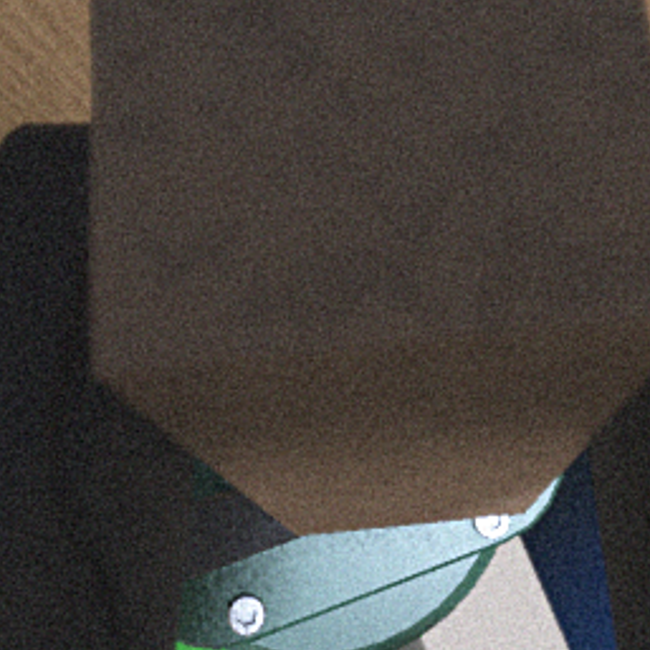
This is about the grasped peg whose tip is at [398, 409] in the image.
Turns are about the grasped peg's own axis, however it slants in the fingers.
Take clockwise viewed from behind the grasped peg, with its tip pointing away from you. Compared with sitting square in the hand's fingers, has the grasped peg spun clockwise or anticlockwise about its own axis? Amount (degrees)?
Anticlockwise, 5°
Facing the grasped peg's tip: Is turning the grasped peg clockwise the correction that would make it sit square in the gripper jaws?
No
